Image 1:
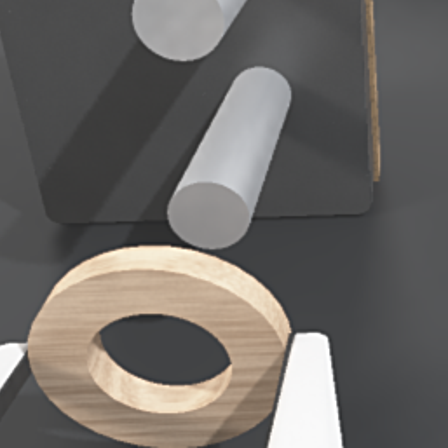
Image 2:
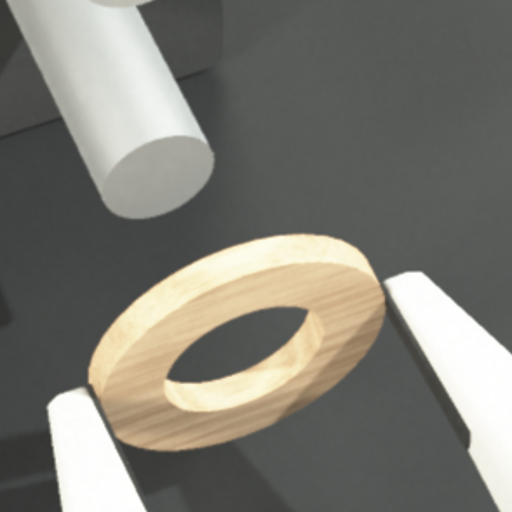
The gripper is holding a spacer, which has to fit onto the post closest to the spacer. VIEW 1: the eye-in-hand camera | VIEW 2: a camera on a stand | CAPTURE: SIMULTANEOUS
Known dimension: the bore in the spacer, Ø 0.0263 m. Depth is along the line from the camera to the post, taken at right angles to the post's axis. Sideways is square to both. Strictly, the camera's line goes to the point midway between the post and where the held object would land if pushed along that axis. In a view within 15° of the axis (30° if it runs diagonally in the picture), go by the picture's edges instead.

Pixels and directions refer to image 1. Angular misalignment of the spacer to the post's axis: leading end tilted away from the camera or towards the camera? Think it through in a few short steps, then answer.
Leading end at (169, 339)
10 mm back along its center line: (150, 389)
If it were straight, that would be at (150, 387)
The difference has a component of 2.2 px away from the camera
At about 4.18 px/mm, that's 2.2 / 4.18 = 0.5 mm
Its back end leans asin(0.5 / 10) = 3° that way, so its leading end points towards the camera
Answer: towards
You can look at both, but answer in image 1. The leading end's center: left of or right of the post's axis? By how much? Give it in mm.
right, 2.4 mm
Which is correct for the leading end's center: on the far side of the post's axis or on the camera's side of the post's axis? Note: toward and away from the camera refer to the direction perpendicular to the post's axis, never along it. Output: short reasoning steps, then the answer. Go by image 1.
Image 1: leading end at (169, 339), post at (208, 216)
Image 2: leading end at (231, 332), post at (158, 177)
Let g be the gap along the axis, d the offset away from image 1's camera, and s the offset to the right in image 1
s ≈ 2.4 mm
In image 1 it looks 22.5 mm out along the axis: 0.67 g + 0.75 d - 0.01 s = 22.5
In image 2 it looks -0.7 mm across the axis (right is positive): -0.63 d + 0.78 s = -0.7
Solving: g = 29.0 mm, d = 4.1 mm
Answer: far side
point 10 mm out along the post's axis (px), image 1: (195, 247)
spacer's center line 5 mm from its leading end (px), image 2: (243, 357)
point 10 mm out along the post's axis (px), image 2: (181, 223)
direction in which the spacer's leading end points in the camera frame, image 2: [-0.38, -0.79, 0.48]
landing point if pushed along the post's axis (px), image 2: (162, 195)
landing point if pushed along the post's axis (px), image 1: (212, 232)
